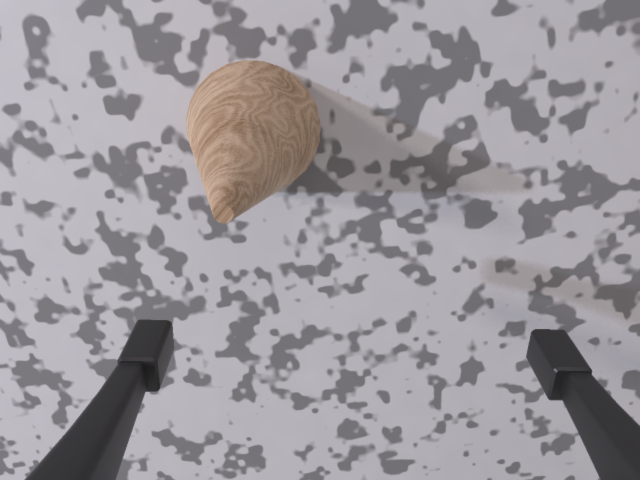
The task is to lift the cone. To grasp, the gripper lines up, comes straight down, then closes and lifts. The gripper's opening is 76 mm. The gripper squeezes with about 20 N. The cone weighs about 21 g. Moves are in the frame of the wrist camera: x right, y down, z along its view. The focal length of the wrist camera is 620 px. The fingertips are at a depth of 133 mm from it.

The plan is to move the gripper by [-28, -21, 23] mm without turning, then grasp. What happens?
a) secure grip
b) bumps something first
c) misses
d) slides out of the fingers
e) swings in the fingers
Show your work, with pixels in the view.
Open fingertips: [82, 238] and [385, 246]
Their height above the table: 48 mm
Way in: clear.
Between the pads: nothing. They close 6 mm to the side of it.
Answer: c
